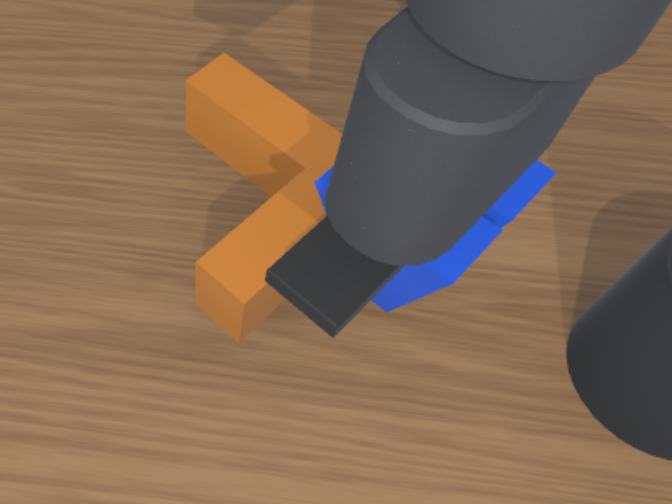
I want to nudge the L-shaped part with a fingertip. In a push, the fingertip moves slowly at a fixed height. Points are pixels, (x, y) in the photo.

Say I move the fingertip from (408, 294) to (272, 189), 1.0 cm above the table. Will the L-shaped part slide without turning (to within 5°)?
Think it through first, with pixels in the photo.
In the photo, it goes mostly left.
The center of mass is at (277, 188). Projected to the push's height, it's at (275, 194).
The push's line passes through the center of mass.
Pushing left, through the center of mass, slides it with almost no turn.
Answer: Yes
